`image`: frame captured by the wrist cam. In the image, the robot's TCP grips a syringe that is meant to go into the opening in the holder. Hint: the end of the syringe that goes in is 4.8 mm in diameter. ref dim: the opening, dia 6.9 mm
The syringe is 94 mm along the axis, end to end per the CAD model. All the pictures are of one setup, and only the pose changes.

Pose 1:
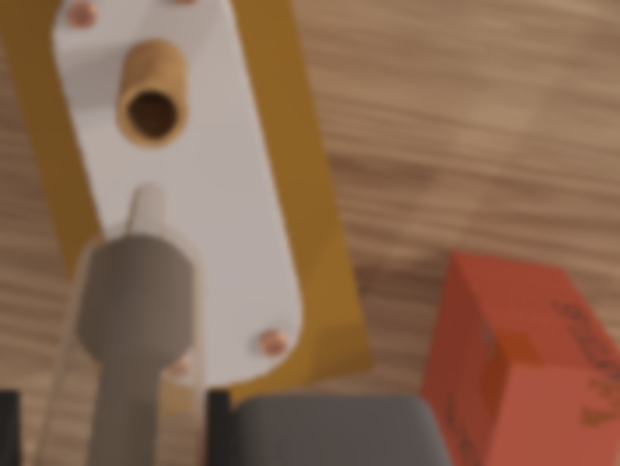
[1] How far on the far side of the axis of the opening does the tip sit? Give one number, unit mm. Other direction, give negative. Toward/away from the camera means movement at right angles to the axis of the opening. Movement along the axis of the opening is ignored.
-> 2.6
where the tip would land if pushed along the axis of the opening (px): (153, 135)
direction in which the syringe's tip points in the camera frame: [0.02, -0.24, 0.97]

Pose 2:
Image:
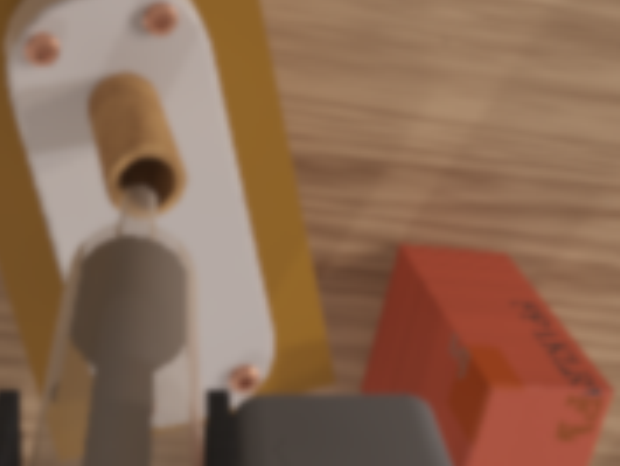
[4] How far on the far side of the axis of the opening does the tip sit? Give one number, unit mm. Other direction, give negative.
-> 0.6
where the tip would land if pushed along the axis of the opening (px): (136, 191)
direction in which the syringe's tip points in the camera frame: [0.00, -0.23, 0.97]

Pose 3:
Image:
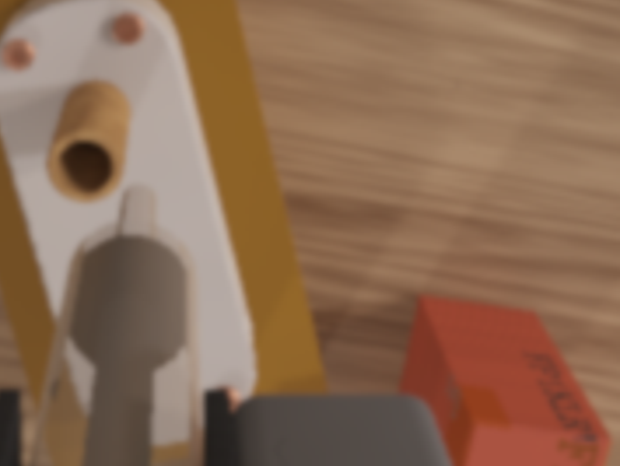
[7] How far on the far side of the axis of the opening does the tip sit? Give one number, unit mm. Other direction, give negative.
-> -1.0
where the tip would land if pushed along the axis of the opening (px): (141, 167)
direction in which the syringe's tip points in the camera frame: [0.00, -0.23, 0.97]

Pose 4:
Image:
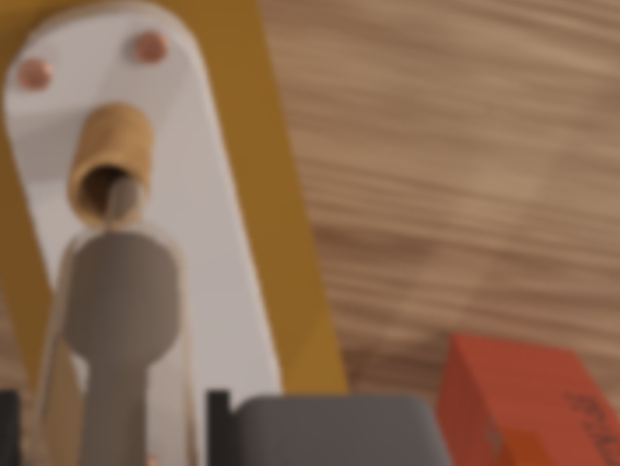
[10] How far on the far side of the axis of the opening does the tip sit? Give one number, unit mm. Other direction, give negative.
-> -0.6
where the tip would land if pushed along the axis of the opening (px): (128, 190)
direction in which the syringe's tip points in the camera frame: [-0.02, -0.25, 0.97]

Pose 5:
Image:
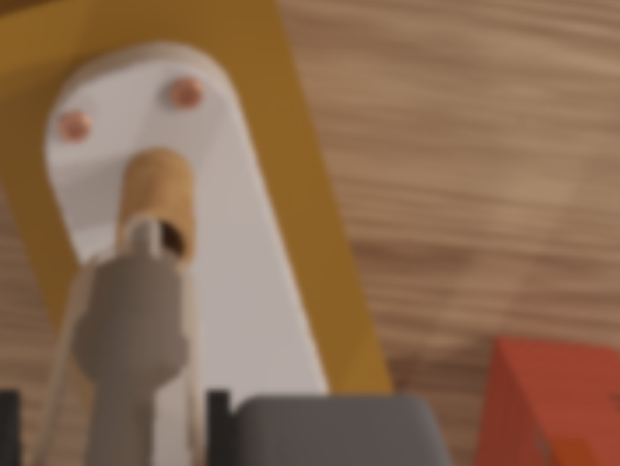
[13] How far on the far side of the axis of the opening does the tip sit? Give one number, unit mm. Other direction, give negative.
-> -3.3
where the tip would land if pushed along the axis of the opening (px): (143, 219)
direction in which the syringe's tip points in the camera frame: [0.01, -0.17, 0.99]

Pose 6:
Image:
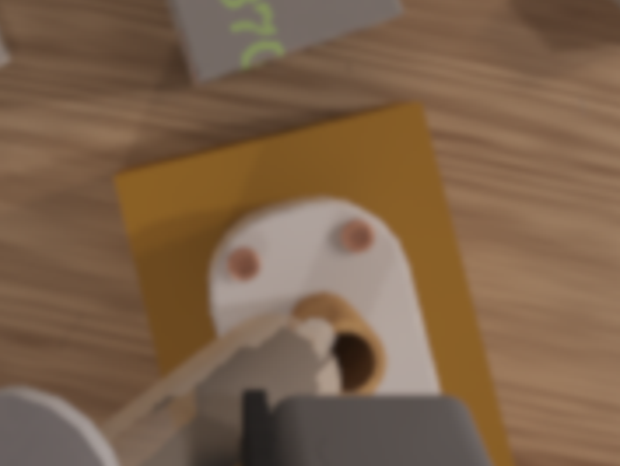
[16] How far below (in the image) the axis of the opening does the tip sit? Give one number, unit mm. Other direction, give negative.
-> -3.5
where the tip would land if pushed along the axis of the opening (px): (313, 330)
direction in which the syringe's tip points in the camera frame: [0.30, 0.04, 0.95]

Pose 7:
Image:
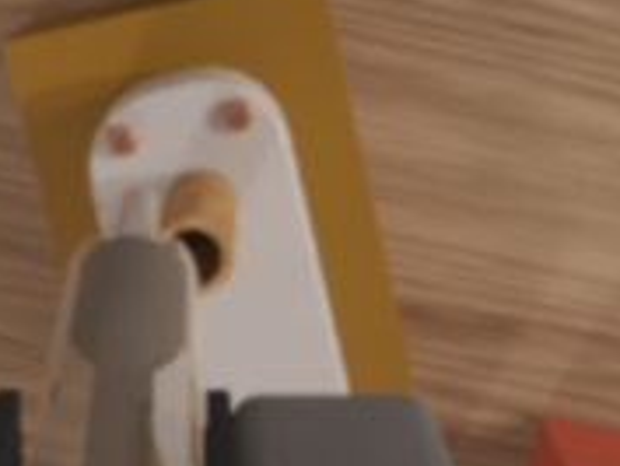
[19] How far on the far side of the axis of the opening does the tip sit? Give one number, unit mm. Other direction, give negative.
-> -5.0
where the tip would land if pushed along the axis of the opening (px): (139, 200)
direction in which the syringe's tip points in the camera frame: [0.00, -0.23, 0.97]

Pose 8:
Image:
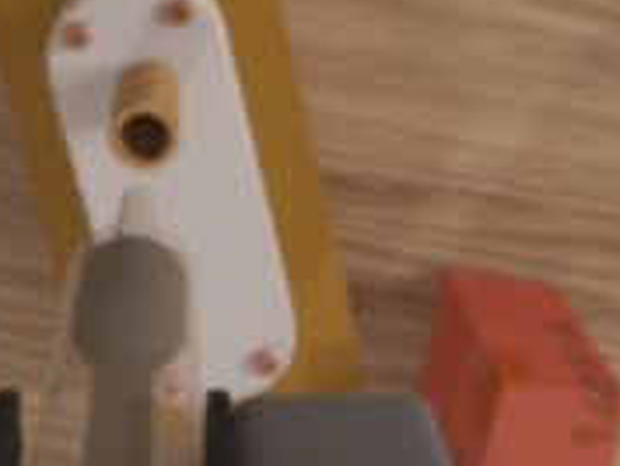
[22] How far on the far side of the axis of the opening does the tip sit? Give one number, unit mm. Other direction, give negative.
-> 0.0
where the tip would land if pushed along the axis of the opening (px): (144, 137)
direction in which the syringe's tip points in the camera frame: [0.00, -0.23, 0.97]
